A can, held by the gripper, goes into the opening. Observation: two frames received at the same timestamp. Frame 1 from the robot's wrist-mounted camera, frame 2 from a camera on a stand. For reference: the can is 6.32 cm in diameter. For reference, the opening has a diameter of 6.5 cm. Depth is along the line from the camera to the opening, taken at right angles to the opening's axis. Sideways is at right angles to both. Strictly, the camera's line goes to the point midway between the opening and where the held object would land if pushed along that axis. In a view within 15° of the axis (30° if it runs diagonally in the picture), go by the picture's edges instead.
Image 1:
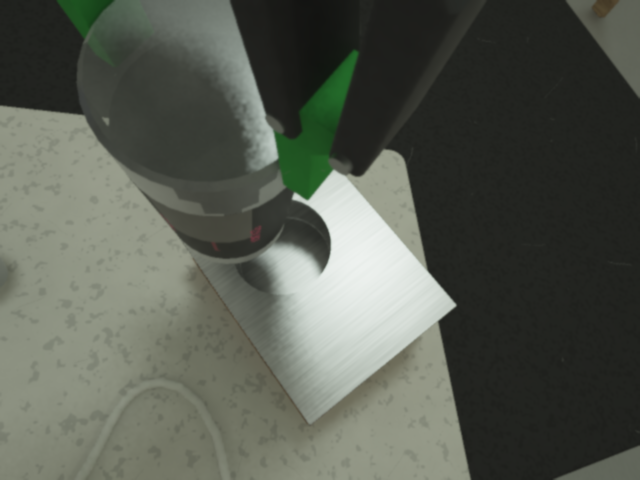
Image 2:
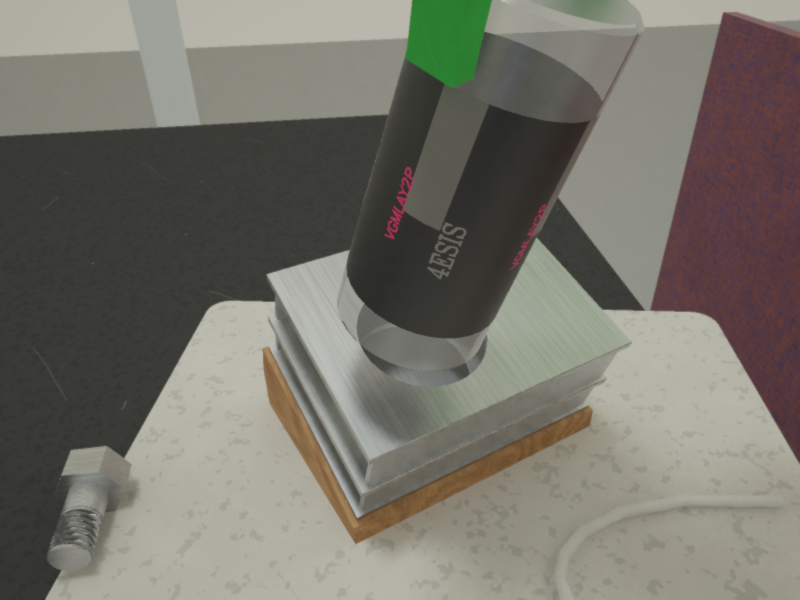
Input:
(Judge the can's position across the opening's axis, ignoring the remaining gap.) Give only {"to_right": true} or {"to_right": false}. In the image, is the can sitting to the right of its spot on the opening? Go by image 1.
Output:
{"to_right": false}
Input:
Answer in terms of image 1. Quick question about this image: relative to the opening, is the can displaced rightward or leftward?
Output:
It's displaced leftward.
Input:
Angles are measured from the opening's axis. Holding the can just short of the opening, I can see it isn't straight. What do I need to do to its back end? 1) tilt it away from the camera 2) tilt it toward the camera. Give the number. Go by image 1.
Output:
1
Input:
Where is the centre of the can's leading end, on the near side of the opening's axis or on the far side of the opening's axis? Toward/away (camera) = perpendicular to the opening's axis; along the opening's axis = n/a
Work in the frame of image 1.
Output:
Far side
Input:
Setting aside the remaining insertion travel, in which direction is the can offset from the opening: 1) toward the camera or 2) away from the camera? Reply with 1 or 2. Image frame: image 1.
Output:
2
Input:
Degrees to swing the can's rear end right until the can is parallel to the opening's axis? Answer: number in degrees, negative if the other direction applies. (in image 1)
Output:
-5
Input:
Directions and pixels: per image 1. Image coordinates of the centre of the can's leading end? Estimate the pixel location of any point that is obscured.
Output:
[230, 208]
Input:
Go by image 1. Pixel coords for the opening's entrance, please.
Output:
[281, 244]
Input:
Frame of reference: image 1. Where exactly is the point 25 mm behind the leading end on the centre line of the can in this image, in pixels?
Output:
[227, 195]
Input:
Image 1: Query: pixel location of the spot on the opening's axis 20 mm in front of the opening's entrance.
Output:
[278, 234]
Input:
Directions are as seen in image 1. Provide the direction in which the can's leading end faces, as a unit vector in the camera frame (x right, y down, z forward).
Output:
[-0.15, 0.19, 0.97]
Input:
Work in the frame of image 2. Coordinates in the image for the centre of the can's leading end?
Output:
[409, 316]
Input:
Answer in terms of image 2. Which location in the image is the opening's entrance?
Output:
[422, 330]
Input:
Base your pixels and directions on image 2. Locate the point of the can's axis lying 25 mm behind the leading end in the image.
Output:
[427, 271]
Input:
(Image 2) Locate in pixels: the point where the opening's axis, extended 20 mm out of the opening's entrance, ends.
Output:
[429, 304]
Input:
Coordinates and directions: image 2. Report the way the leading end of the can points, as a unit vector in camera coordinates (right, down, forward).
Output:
[-0.27, 0.72, 0.64]
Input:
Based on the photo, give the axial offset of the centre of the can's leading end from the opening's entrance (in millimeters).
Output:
39 mm
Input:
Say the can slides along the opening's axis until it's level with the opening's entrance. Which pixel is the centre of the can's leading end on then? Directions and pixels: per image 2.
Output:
[397, 369]
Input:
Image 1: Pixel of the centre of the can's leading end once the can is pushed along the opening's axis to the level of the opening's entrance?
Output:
[242, 231]
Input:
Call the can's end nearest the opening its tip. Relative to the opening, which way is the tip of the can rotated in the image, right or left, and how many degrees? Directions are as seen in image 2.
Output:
Left, 6 degrees
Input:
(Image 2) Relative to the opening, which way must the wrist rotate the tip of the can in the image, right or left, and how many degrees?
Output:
Right, 6 degrees
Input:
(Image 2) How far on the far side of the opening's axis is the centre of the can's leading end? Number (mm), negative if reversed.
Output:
-26
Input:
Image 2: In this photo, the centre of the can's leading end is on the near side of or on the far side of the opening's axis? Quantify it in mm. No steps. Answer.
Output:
Near side, 26 mm
